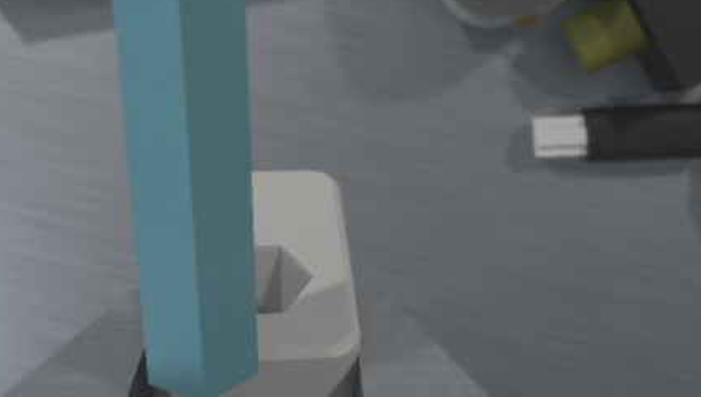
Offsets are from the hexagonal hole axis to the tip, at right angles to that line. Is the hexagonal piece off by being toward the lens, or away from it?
Toward the lens, 15.4 mm.
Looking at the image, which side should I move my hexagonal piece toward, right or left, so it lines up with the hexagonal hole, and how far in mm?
Right, 5.3 mm
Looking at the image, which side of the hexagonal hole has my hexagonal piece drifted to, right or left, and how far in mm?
Left, 5.3 mm
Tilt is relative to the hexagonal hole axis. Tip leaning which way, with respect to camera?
Away from the camera.
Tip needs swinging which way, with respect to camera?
Toward the camera.
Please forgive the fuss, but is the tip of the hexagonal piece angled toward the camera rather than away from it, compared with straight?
No
